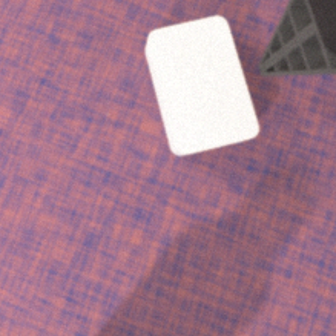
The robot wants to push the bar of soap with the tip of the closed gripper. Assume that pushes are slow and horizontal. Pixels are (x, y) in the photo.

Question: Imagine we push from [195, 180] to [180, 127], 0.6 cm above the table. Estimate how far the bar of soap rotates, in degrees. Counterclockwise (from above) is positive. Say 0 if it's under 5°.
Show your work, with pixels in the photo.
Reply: In the photo, it goes mostly up.
The center of mass is at [198, 86].
The push's line passes left of the center of mass.
Pushing up, left of the center of mass, turns it clockwise.
Answer: -11
